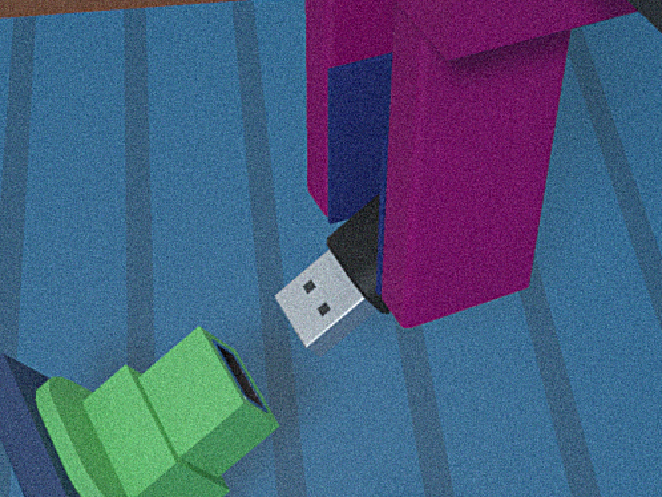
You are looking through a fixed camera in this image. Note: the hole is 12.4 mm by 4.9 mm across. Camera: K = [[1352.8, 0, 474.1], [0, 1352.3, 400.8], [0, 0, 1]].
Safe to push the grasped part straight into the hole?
Yes. It's lined up and straight, so guide it straight in.
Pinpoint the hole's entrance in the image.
(239, 375)
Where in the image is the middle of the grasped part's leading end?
(296, 327)
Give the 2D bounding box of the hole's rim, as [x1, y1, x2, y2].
[215, 343, 263, 408]
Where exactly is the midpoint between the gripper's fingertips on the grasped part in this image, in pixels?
(415, 238)
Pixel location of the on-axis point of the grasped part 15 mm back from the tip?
(369, 265)
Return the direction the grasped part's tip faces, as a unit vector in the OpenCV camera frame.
[-0.77, 0.63, 0.12]
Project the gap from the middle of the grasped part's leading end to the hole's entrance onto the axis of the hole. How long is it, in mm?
11.9 mm
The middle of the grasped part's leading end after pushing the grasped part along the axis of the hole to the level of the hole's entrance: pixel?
(239, 375)
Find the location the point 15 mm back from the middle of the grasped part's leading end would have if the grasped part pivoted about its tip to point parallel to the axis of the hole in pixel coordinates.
(369, 265)
